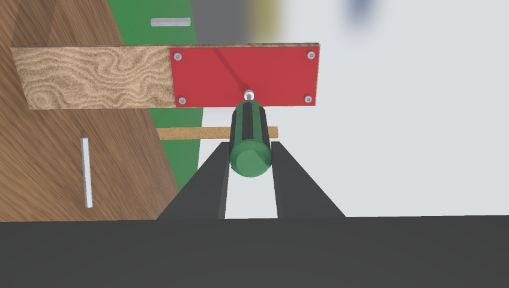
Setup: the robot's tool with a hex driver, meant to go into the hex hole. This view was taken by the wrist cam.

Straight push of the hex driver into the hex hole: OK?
Yes. It's lined up and straight, so slide it straight in.
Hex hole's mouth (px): [249, 96]
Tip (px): [249, 97]
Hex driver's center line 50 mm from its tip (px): [249, 123]
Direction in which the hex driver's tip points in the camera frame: [-0.02, -0.43, 0.90]
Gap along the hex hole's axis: 1.2 mm
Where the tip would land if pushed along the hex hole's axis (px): [249, 96]
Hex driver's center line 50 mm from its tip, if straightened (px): [249, 123]
